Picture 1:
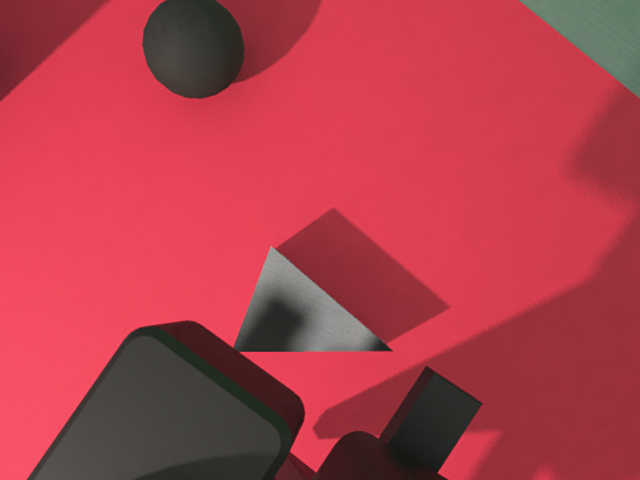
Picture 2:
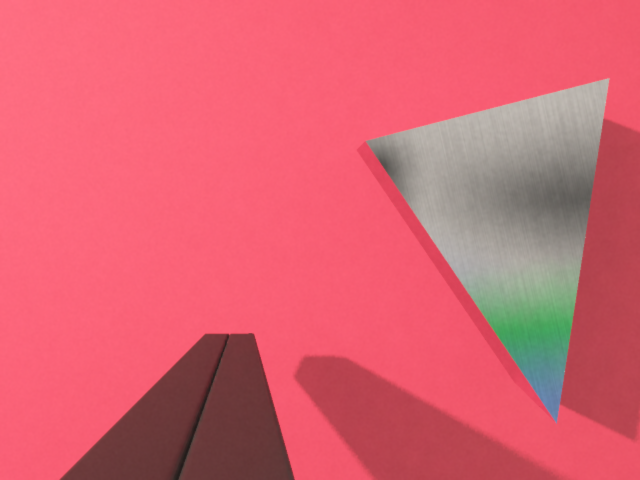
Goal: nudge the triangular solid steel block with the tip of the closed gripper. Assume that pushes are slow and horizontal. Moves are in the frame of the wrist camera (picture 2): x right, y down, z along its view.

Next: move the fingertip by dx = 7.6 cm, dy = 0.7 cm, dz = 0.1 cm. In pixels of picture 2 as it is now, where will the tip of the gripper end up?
(633, 381)

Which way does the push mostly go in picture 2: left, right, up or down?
right

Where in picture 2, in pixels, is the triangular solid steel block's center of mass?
(491, 215)

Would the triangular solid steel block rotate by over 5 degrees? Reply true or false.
true
